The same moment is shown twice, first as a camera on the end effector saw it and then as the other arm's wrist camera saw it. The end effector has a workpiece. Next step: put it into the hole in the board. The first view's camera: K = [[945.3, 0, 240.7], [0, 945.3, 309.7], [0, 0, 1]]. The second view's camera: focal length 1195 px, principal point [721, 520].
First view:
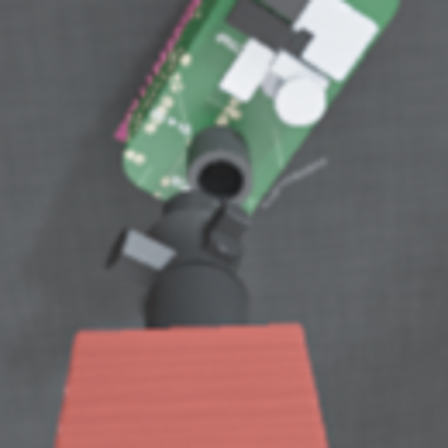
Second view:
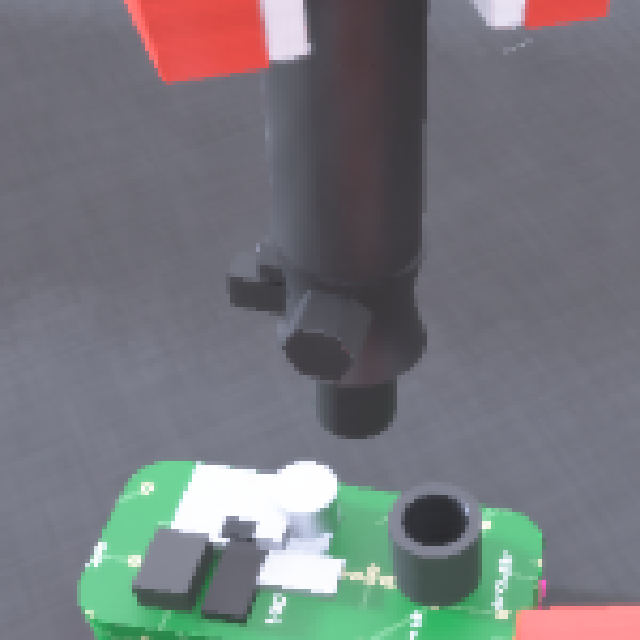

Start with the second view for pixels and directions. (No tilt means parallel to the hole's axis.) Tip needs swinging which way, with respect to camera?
Away from the camera.

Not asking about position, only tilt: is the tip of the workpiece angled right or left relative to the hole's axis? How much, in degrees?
Left, 3.2 degrees

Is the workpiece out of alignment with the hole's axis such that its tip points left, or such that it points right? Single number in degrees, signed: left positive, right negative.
3.2

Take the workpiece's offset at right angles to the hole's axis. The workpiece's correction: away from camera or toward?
Away from the camera.

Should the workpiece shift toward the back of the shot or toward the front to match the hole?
Toward the back

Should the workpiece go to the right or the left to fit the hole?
It should go to the right.

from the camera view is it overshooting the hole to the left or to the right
to the left
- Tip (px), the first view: [188, 212]
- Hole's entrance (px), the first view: [220, 181]
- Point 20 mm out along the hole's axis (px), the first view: [225, 246]
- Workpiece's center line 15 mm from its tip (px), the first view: [193, 282]
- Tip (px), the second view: [355, 412]
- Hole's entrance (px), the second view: [435, 519]
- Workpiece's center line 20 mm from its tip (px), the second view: [349, 229]
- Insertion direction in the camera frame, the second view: [-0.16, 0.59, 0.79]
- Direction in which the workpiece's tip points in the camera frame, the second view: [-0.21, 0.63, 0.75]
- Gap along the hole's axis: 26.2 mm
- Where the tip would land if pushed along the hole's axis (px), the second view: [375, 577]
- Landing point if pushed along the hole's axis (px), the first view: [187, 130]

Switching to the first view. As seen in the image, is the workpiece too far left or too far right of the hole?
Too far left

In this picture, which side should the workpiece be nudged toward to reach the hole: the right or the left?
It should be nudged toward the right.
